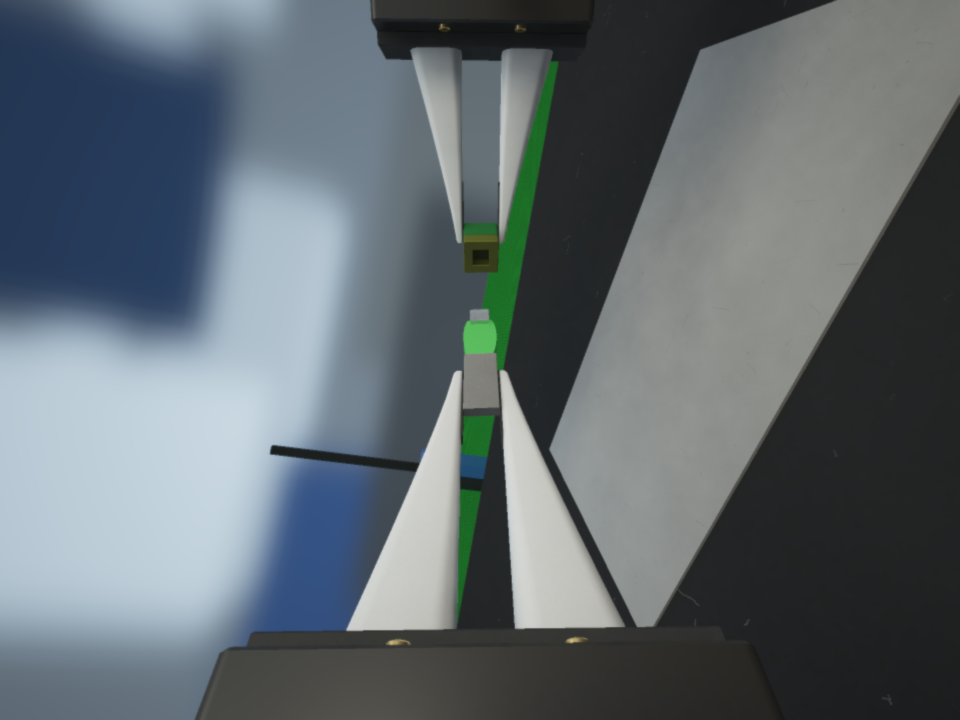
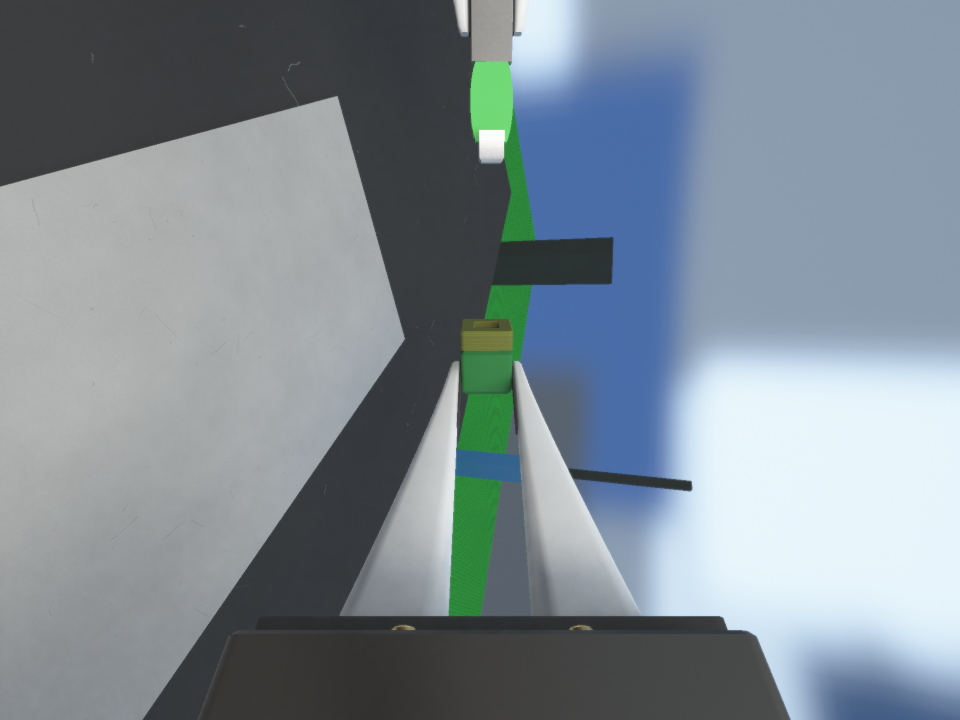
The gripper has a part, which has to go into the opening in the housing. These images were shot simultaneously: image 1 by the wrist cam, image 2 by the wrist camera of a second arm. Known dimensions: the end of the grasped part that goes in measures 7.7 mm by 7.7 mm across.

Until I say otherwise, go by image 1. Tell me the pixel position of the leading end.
[479, 315]

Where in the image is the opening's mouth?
[481, 257]

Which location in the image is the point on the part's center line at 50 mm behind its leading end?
[481, 398]

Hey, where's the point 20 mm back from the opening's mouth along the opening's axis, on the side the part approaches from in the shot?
[481, 277]

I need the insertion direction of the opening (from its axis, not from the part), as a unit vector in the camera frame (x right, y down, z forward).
[-0.01, -0.65, 0.76]

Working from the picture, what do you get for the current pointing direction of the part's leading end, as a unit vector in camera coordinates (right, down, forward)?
[-0.01, -0.65, 0.76]

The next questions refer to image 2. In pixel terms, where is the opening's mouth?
[486, 324]

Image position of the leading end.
[490, 163]

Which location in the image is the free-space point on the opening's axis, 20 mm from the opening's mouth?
[486, 268]

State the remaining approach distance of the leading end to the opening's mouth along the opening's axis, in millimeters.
53.7 mm

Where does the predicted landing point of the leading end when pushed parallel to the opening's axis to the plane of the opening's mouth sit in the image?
[490, 325]

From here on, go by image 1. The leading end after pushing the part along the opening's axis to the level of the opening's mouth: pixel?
[478, 256]

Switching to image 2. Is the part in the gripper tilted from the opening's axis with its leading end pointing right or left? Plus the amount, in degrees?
0°

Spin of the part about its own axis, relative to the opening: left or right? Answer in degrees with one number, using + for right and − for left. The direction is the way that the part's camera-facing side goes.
3

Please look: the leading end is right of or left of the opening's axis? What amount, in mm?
right, 1.4 mm

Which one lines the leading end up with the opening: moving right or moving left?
left

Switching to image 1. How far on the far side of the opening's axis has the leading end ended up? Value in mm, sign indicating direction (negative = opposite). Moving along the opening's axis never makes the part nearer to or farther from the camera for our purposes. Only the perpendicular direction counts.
-0.8
